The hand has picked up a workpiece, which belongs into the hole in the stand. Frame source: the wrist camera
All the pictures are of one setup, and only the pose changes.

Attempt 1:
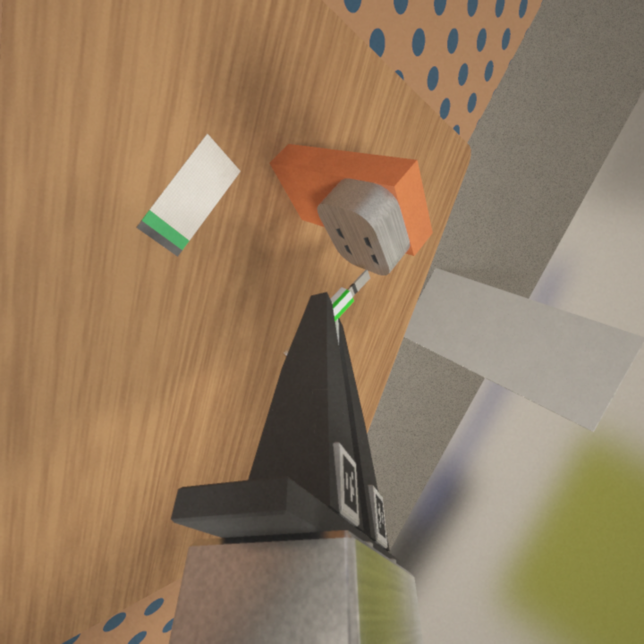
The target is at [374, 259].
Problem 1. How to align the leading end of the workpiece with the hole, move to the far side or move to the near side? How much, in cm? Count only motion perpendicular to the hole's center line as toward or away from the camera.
0.9 cm to the near side
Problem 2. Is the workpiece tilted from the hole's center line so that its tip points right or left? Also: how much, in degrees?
3.6° right
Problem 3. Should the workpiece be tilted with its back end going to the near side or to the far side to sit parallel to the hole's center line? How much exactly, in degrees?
4.8° to the far side

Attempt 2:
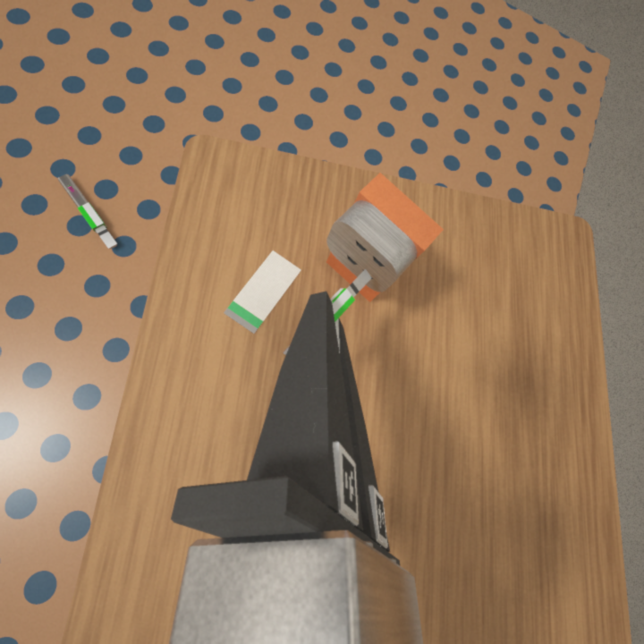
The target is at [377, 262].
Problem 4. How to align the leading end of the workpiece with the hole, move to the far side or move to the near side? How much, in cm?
0.4 cm to the near side
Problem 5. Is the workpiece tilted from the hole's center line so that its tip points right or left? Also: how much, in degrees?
0.0°
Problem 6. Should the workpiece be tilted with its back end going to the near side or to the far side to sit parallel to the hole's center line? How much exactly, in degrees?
0.0°

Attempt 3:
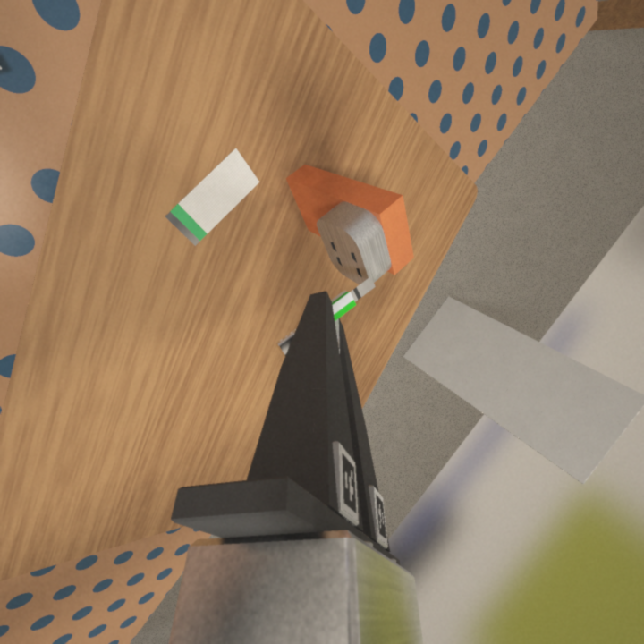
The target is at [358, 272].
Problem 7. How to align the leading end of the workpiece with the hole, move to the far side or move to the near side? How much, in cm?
1.8 cm to the far side
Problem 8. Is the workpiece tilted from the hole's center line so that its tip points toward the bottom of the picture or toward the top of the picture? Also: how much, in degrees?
4.1° down
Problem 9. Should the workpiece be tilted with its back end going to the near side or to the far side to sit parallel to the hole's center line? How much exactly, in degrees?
8.1° to the far side

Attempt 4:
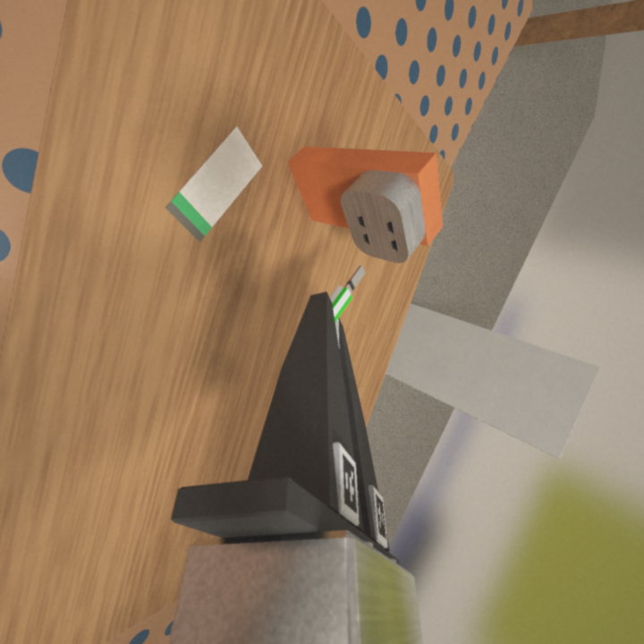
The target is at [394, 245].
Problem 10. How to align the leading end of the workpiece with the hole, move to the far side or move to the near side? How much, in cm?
0.5 cm to the near side
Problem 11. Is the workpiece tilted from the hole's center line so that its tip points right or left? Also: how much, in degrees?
3.7° left
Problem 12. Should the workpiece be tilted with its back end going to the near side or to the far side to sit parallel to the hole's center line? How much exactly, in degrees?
2.5° to the near side

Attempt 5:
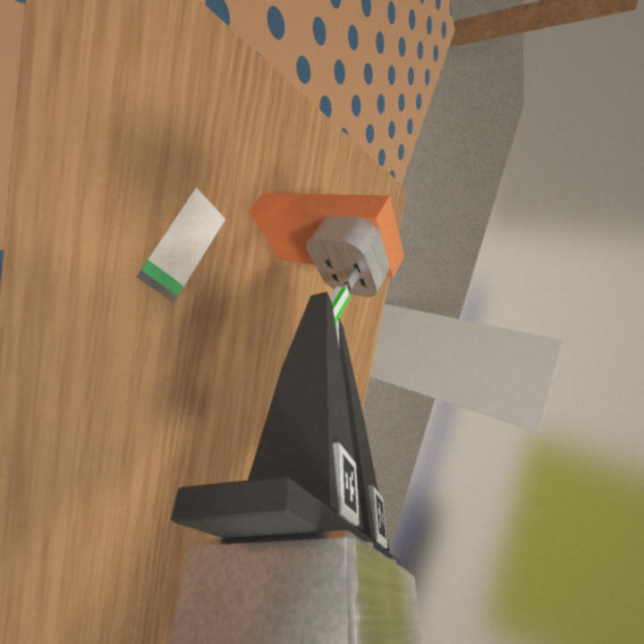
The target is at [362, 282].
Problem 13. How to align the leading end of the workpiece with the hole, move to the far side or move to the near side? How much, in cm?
0.7 cm to the far side
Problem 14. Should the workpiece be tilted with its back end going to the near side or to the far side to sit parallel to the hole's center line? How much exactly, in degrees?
5.7° to the far side

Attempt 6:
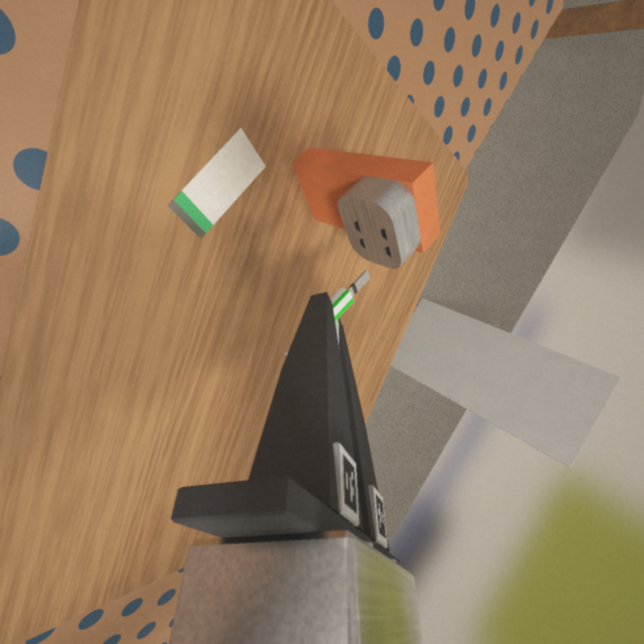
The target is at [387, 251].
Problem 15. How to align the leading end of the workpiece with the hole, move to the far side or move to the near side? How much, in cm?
0.0 cm
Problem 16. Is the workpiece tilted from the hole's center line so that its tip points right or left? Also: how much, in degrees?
0.0°
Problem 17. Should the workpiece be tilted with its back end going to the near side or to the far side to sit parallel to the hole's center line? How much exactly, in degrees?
0.0°

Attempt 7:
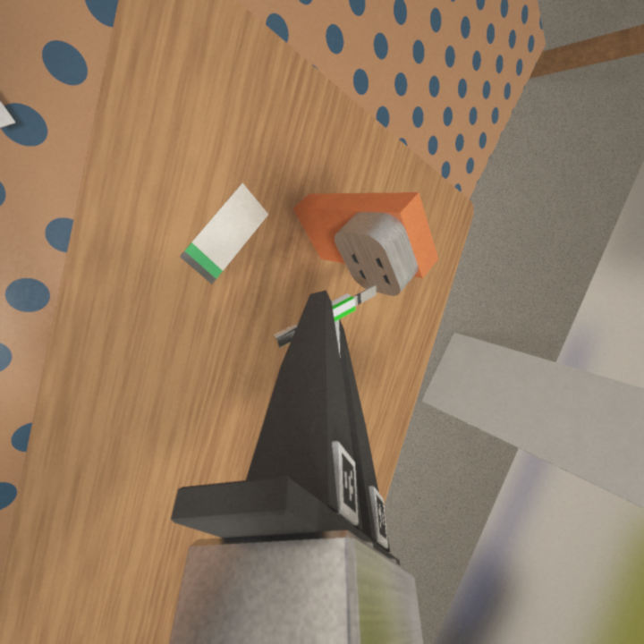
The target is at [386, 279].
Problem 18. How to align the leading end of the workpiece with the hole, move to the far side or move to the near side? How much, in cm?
0.4 cm to the far side
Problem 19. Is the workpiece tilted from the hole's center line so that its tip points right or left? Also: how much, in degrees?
18.0° right
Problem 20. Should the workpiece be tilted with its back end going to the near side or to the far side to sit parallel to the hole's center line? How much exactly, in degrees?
7.0° to the far side
